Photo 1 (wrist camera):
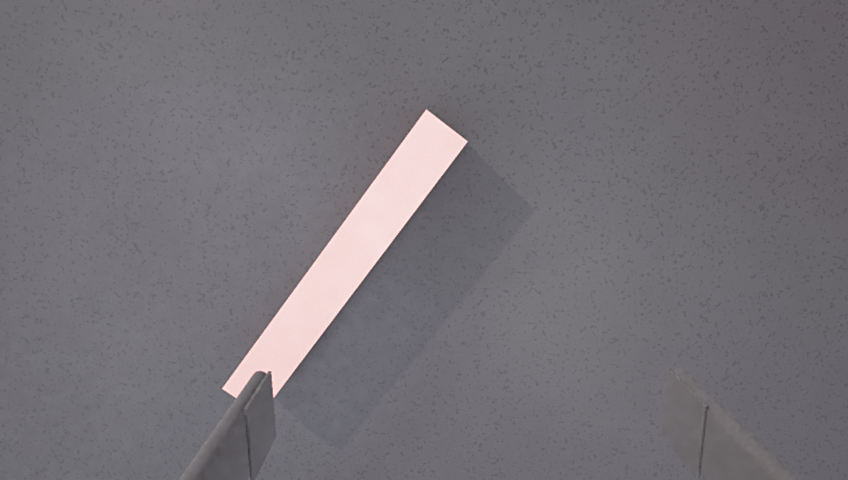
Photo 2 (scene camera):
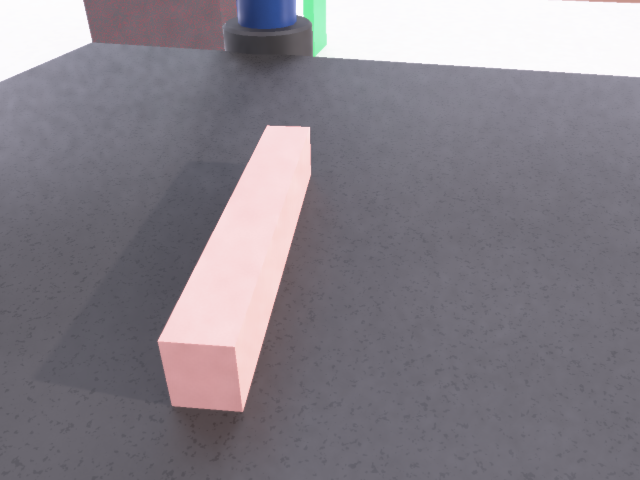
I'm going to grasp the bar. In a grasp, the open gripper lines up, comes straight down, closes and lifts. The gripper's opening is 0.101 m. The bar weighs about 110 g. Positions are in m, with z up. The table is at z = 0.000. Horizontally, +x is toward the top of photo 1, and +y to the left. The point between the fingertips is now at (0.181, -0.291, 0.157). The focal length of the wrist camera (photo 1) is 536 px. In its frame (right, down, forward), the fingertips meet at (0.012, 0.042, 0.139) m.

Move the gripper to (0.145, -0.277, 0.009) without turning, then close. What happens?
A finger hits the bar on the way in.

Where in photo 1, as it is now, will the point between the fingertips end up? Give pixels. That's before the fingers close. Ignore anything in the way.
(422, 325)

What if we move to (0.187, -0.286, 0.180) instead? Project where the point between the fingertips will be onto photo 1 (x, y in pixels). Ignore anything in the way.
(455, 432)

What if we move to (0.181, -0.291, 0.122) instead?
(460, 348)
